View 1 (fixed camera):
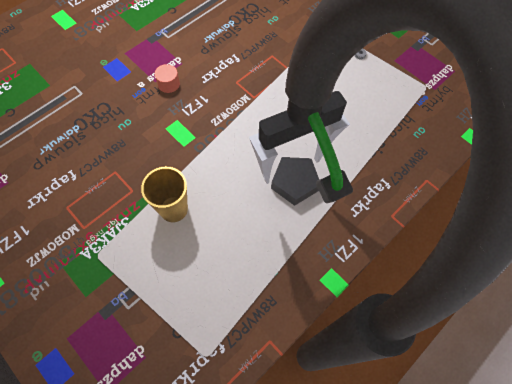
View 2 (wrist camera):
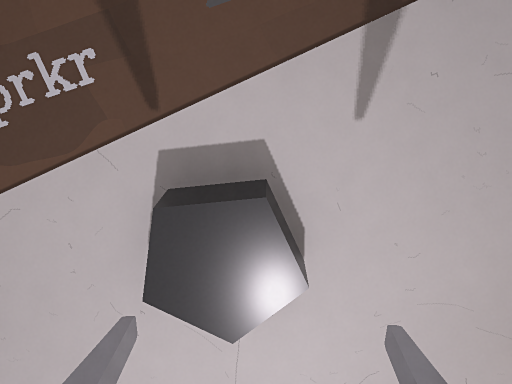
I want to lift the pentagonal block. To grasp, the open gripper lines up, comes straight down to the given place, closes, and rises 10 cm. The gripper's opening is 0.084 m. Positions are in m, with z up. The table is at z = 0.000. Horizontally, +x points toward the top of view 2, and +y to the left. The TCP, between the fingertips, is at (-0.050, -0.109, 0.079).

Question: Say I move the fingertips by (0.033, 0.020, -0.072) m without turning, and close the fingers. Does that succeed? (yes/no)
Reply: no
